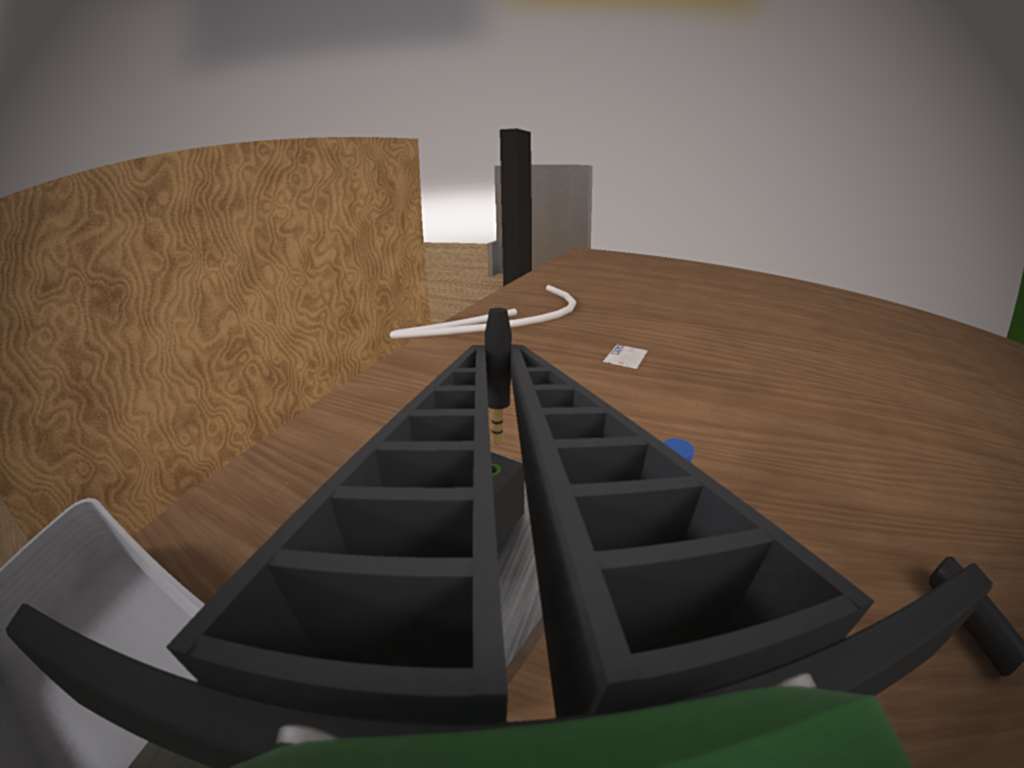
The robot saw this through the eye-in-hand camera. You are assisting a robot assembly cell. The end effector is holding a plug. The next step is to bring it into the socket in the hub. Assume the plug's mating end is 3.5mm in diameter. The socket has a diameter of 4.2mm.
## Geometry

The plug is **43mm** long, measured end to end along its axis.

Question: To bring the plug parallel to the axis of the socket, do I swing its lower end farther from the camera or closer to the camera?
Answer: farther
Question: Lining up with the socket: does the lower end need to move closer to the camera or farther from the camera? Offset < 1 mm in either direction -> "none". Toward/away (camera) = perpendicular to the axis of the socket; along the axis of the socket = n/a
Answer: farther
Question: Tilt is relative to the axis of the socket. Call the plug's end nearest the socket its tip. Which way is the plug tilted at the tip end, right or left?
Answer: Left
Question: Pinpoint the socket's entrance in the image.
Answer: (491, 469)
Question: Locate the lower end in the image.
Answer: (497, 442)
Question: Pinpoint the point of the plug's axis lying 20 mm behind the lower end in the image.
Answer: (497, 385)
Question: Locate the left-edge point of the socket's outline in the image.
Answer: (485, 469)
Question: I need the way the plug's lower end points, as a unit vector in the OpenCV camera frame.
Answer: [-0.02, 0.91, 0.42]
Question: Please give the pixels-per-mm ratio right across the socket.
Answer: 3.0
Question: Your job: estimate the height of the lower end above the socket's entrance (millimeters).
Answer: 13
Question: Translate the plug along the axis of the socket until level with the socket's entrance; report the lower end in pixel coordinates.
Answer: (498, 474)
